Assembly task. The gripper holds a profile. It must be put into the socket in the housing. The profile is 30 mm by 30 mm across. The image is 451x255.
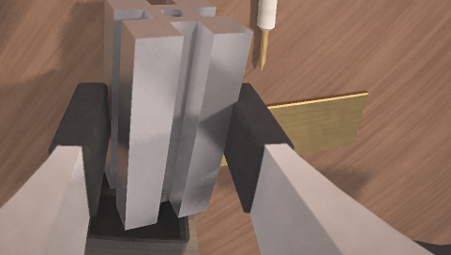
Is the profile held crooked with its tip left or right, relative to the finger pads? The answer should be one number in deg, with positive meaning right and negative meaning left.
-4
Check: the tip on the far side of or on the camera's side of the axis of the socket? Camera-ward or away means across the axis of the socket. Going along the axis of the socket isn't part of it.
Far side
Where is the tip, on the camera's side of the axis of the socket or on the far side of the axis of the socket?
Far side
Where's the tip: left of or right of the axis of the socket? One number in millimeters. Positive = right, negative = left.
5.5
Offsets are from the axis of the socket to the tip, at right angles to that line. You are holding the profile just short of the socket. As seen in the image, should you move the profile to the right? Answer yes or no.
No
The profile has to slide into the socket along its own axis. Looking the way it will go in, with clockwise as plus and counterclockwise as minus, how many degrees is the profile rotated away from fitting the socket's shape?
-19°
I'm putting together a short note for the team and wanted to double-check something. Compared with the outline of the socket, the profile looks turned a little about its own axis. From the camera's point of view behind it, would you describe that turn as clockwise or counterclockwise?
Counterclockwise
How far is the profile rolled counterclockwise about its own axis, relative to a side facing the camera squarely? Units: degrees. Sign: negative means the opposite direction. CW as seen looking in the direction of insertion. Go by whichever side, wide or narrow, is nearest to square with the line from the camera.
25
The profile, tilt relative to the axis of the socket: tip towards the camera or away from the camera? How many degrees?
1° towards
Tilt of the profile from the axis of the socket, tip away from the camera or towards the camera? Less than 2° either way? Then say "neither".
neither
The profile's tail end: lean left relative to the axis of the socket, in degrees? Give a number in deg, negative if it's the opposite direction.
1
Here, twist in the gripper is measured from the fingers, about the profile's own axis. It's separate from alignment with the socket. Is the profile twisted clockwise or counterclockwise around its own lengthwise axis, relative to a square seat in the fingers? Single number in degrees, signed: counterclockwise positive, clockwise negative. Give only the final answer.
18
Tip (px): (152,189)
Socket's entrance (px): (136,199)
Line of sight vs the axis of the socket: 38°
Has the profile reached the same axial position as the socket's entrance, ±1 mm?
No
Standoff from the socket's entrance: 4.8 mm
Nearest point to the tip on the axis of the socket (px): (137,191)
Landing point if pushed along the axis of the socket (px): (151,197)
